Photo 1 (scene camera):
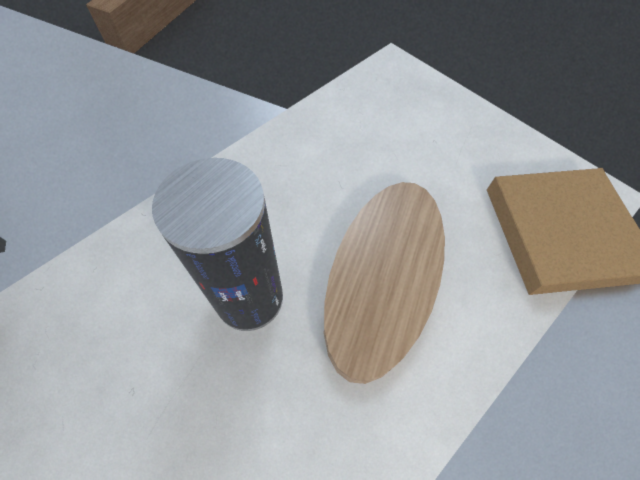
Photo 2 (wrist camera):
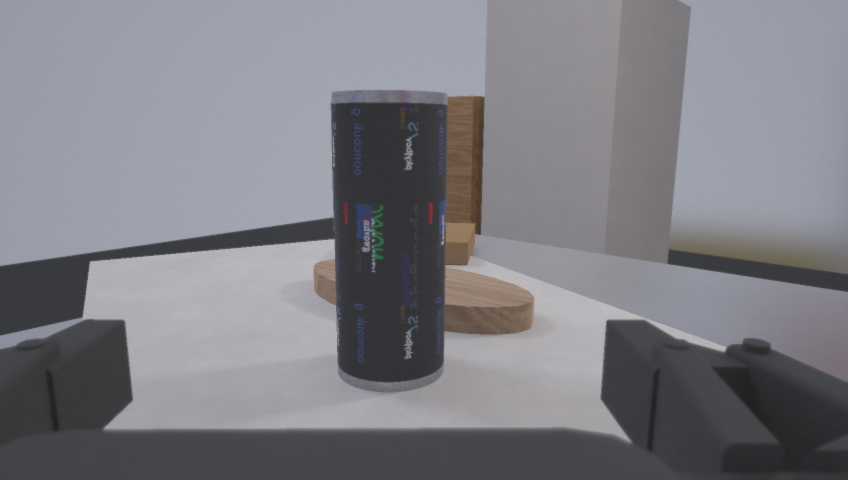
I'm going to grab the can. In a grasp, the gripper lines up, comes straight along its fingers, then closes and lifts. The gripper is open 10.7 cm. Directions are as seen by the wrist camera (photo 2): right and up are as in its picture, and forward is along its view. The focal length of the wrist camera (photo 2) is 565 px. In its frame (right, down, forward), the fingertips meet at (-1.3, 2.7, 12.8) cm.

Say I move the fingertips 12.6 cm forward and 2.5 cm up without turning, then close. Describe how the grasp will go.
A finger catches its edge, and pushes it aside.
